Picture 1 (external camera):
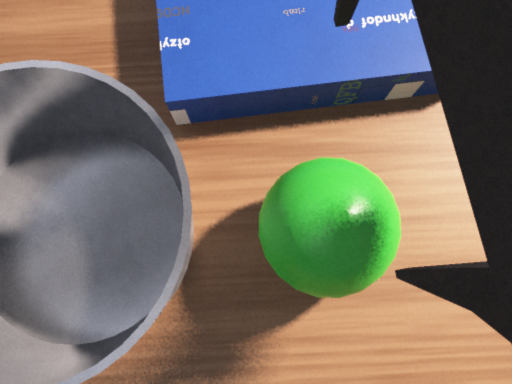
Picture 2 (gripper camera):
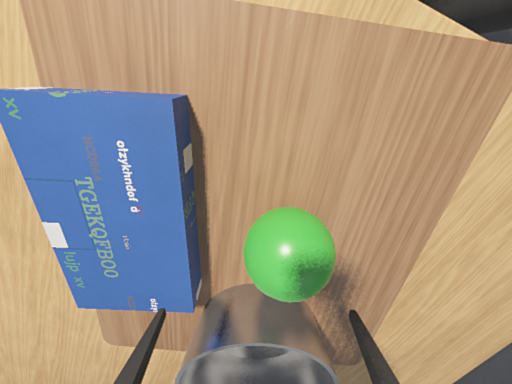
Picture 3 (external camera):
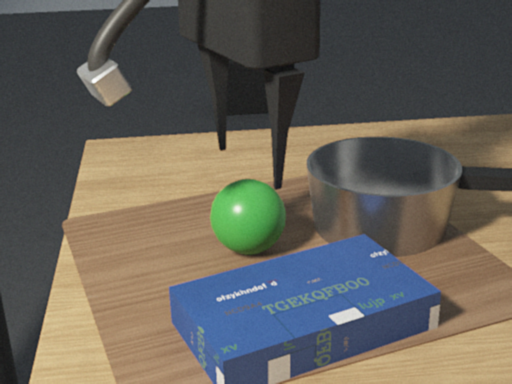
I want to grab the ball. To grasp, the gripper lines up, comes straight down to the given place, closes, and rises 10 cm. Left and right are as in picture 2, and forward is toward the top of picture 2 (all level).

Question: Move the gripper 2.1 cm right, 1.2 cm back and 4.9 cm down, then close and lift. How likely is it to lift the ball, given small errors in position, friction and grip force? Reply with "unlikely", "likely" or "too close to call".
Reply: likely

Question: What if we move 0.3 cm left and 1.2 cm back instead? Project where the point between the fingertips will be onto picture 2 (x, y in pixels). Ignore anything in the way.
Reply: [251, 327]

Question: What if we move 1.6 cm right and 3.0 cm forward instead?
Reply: [292, 267]
